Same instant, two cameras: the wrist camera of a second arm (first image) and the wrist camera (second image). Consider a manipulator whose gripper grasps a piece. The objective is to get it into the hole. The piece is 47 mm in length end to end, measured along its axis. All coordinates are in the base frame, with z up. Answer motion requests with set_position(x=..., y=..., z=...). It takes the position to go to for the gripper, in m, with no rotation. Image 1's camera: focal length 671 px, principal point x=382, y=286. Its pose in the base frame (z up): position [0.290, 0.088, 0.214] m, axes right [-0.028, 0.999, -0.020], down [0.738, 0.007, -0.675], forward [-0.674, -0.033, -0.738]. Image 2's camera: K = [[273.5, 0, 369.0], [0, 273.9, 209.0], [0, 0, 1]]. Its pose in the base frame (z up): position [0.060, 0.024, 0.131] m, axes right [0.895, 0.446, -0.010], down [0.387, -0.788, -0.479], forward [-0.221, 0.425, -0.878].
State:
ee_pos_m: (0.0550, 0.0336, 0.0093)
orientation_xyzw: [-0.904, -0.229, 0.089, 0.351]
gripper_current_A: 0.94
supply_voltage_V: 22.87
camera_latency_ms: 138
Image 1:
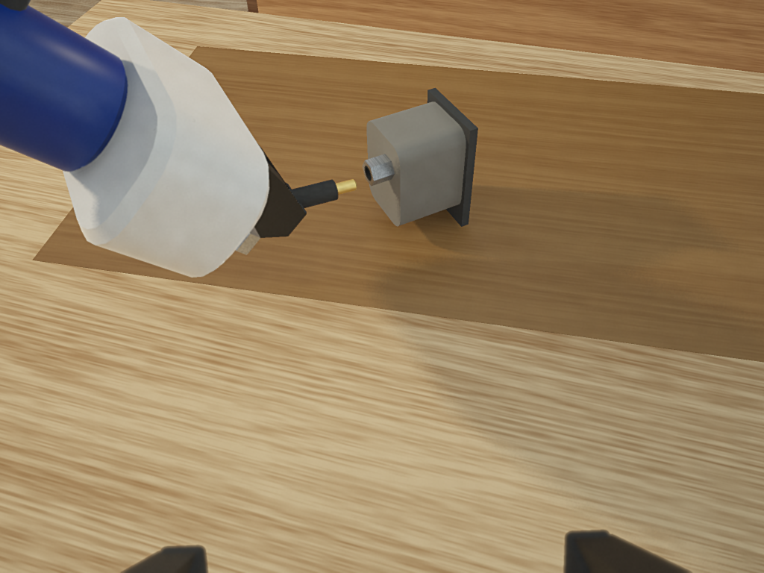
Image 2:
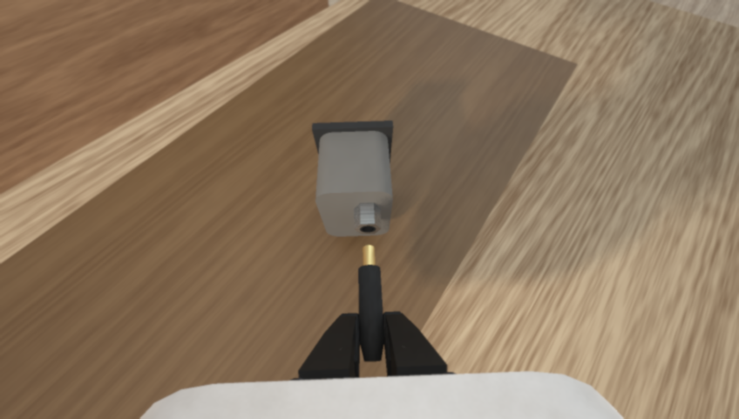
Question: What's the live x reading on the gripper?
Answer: 0.0550 m
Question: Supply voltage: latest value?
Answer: 22.87 V
